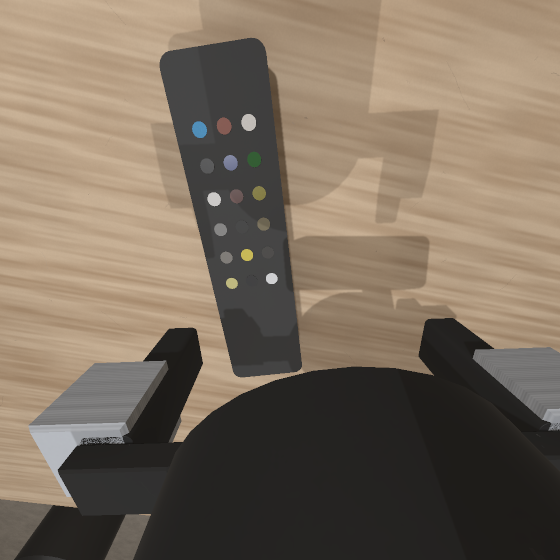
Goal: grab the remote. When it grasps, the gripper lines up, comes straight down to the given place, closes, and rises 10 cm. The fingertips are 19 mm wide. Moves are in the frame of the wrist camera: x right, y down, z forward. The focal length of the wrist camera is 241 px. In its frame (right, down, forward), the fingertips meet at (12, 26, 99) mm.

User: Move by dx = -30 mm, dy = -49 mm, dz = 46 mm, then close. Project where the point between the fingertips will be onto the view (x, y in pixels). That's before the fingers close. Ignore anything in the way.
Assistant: (250, 241)

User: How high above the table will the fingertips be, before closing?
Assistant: 9 mm

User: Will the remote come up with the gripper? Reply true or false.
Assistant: true

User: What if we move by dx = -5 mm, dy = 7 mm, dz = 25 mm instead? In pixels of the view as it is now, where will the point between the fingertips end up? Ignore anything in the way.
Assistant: (293, 344)

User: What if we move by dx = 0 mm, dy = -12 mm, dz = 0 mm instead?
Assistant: (310, 314)

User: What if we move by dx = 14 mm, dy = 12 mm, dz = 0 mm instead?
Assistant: (345, 371)
